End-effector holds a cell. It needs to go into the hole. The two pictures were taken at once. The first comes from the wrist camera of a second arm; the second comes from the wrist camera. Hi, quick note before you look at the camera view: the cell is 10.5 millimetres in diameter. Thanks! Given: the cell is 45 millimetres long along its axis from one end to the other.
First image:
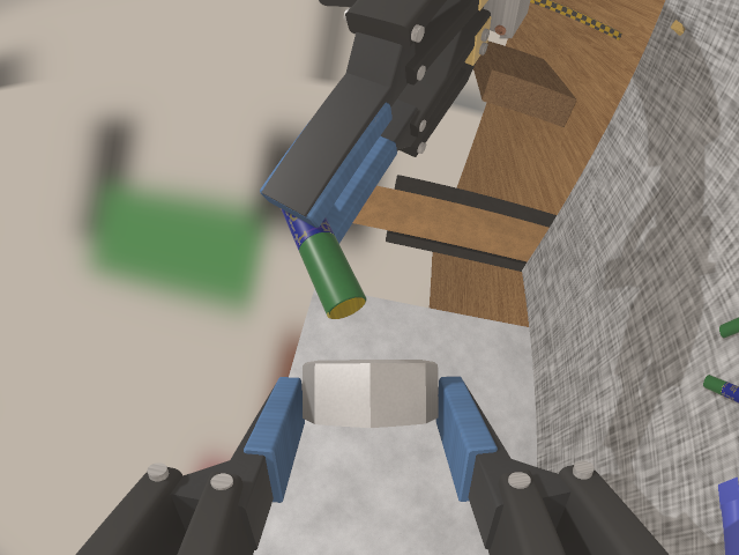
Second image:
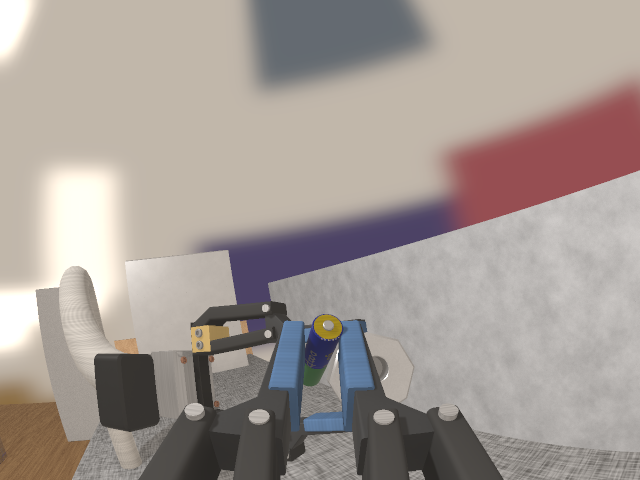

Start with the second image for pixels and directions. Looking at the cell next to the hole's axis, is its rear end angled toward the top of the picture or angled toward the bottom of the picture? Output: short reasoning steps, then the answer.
Tip at x=309, y=375
30 mm back along its center line: x=320, y=345
If it were straight, that would be at x=311, y=382
The difference has a component of 36.1 px toward the top of the picture
At about 2.74 px/mm, that's 36.1 / 2.74 = 13.2 mm
Its rear end leans asin(13.2 / 30) = 26° that way, so its tip points toward the bottom of the picture
=> up
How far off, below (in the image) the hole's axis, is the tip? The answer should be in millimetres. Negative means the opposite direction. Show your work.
Tip at x=309, y=375, hole at x=375, y=369
Gap along the axis ≈ 11.6 mm
Pushed straight in, it lands at x=308, y=374
Its miss has a component of 3.3 px toward the bottom of the picture
Scale that way ≈ 2.02 px/mm
Offset = 3.3 / 2.02 = 1.6 mm
=> 1.6
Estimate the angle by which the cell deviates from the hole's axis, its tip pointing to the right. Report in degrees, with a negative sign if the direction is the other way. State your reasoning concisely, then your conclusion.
Tip at x=309, y=375
30 mm back along its center line: x=320, y=345
If it were straight, that would be at x=311, y=382
The difference has a component of 9.7 px to the right
At about 2.81 px/mm, that's 9.7 / 2.81 = 3.5 mm
Its rear end leans asin(3.5 / 30) = 7° that way, so its tip points to the left
=> -7
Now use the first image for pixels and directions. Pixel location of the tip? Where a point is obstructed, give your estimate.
x=347, y=309
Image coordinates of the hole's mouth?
x=362, y=363
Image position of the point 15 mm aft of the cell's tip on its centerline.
x=324, y=260
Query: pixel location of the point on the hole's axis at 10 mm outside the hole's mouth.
x=361, y=332
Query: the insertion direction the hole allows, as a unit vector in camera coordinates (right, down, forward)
[0.00, 0.96, -0.27]
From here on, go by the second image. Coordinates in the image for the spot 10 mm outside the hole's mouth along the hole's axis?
x=380, y=370
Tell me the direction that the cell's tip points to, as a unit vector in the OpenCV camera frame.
[-0.17, 0.71, 0.68]
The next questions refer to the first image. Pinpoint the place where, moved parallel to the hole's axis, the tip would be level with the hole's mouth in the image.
x=347, y=356
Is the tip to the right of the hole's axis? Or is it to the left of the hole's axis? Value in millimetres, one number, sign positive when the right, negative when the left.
-4.0
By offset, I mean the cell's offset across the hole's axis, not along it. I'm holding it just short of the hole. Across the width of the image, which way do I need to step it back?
To the right.
